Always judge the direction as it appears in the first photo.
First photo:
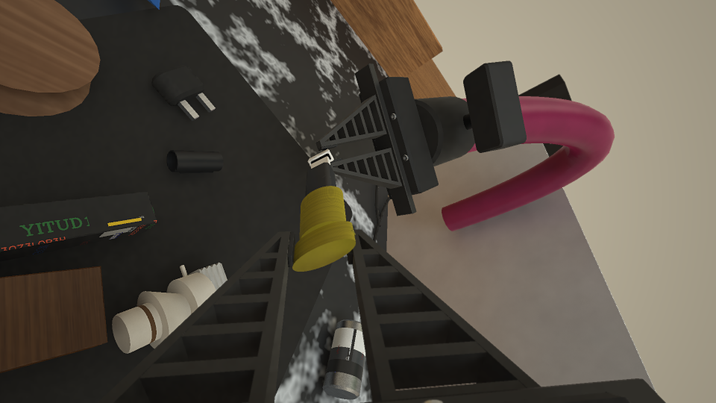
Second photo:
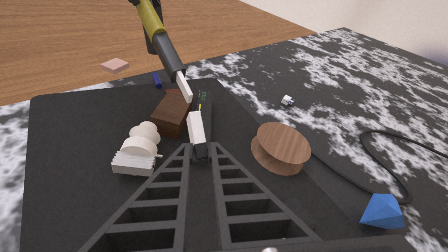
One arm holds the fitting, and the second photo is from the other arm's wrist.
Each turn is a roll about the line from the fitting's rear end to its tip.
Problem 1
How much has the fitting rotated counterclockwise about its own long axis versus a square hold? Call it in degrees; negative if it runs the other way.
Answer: 26.9
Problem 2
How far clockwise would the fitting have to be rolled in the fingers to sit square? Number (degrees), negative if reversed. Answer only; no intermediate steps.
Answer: 26.9
